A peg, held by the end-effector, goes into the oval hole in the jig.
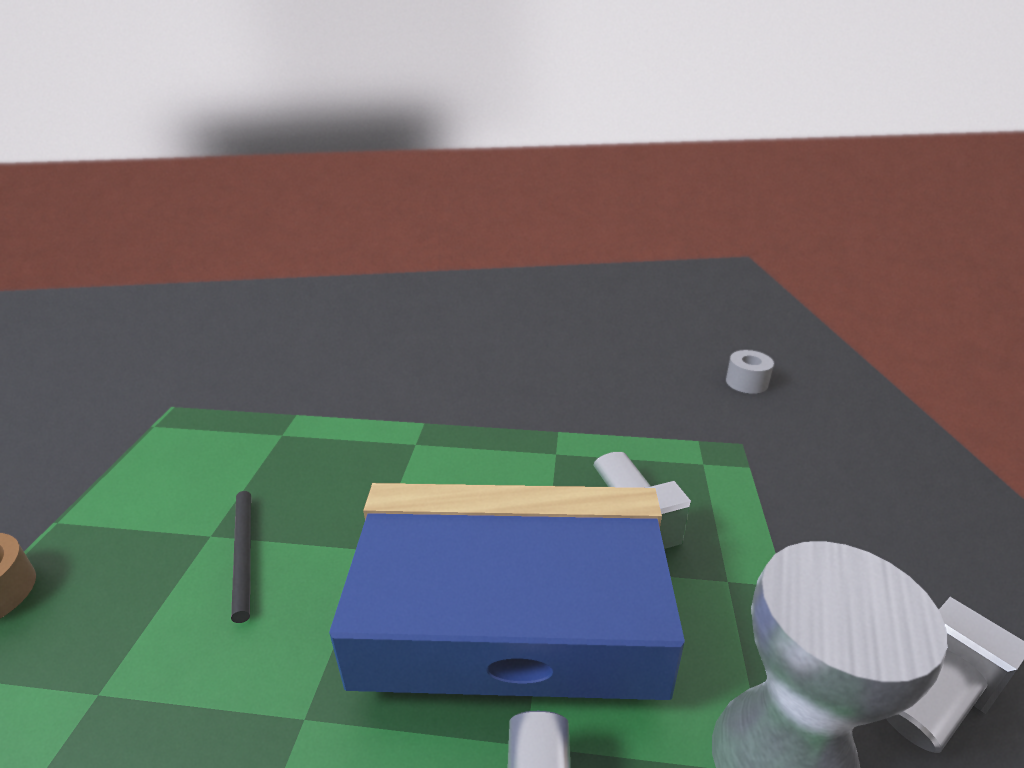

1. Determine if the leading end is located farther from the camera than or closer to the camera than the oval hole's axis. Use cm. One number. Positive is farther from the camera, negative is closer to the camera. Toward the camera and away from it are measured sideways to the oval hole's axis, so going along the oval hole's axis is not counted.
0.34
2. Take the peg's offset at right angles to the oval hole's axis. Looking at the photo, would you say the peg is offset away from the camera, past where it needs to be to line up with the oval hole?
Yes
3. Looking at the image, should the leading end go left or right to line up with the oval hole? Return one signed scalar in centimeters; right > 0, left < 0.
-0.40
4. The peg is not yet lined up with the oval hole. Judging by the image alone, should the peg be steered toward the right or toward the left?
Toward the left
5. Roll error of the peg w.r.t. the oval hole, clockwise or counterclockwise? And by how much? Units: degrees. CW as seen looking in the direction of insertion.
1° counterclockwise
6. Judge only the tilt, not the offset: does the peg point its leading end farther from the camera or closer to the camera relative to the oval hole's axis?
farther
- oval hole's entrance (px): (519, 671)
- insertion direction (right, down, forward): [0.04, -0.54, 0.84]
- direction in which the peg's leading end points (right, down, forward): [0.04, -0.48, 0.88]
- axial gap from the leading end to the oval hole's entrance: 0.79 cm
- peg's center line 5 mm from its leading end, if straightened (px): (539, 744)
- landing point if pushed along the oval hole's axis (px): (539, 681)
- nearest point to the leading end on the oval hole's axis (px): (518, 708)
